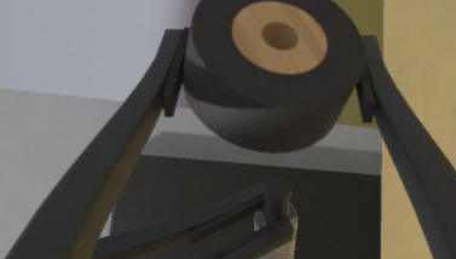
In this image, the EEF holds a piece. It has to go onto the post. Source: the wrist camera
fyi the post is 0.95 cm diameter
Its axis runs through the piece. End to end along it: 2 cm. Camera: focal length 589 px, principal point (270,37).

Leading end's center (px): (263,84)
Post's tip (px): (278,186)
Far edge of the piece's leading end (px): (266,27)
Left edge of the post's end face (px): (265,185)
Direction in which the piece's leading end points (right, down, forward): [-0.22, 0.67, 0.71]
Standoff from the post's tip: 65.2 mm
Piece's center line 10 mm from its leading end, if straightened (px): (263,60)
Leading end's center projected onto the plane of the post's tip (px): (261,202)
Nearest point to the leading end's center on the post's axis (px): (285,67)

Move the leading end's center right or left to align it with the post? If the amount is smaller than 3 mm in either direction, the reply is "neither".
Right

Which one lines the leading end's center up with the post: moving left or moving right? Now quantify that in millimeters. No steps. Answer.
5.9 mm right

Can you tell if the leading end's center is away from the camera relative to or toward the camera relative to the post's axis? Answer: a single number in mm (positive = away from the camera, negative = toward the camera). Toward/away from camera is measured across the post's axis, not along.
-6.5

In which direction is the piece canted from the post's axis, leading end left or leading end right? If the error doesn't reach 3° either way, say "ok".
Left
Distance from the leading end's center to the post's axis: 8.8 mm
